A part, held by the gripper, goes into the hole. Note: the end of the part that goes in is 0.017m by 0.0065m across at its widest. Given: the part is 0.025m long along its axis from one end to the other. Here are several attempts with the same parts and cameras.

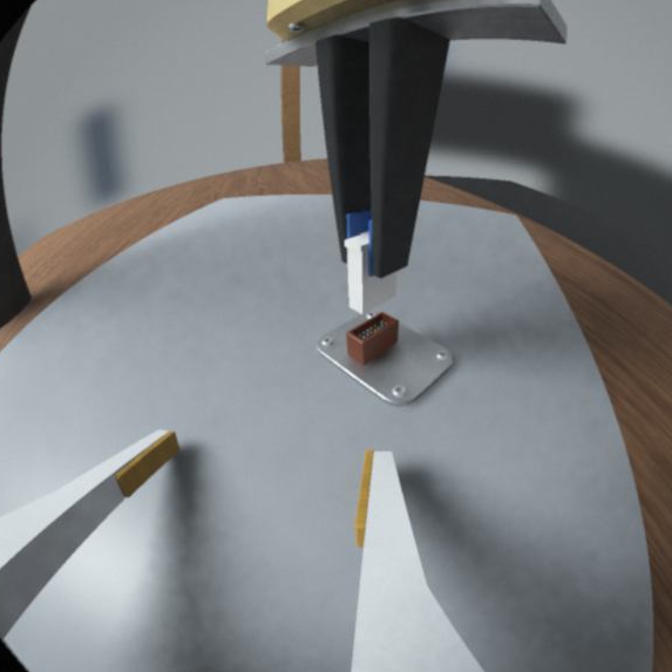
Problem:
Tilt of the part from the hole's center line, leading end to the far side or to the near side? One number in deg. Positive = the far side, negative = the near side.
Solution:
0

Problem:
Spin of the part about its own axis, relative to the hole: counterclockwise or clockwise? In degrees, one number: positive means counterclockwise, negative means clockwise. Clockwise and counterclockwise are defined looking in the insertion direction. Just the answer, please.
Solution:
0

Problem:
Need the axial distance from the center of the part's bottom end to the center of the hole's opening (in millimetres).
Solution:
11 mm

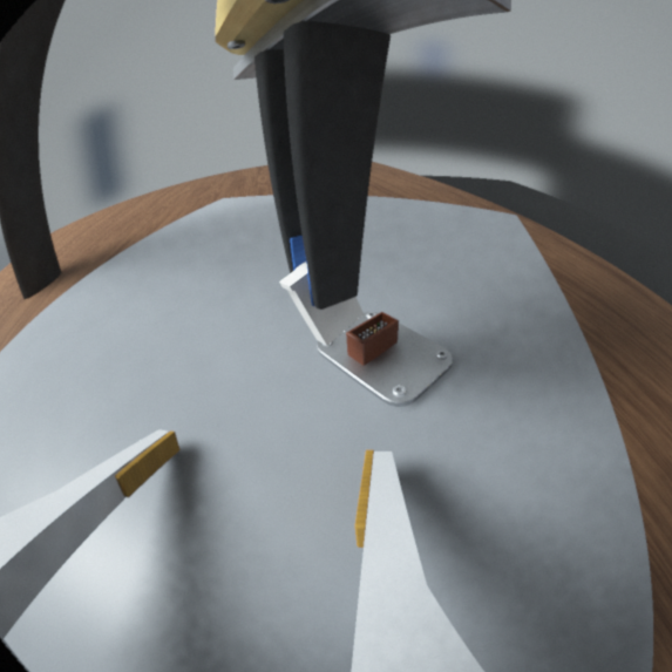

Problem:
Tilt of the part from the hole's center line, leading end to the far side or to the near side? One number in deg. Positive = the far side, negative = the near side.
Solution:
1

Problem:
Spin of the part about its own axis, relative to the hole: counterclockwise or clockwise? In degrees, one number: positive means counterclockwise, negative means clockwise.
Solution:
-3

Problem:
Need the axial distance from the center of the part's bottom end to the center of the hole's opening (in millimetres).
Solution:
7 mm

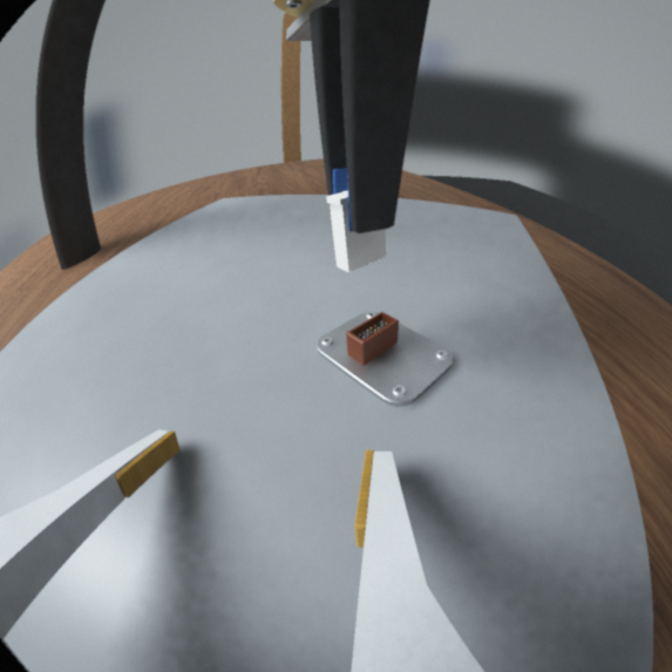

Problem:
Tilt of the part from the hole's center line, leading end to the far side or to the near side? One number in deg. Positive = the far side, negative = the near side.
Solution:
0

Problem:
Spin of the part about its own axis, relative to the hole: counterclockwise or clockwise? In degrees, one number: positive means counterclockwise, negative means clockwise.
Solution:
-4

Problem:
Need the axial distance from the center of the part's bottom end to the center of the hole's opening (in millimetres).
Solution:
24 mm
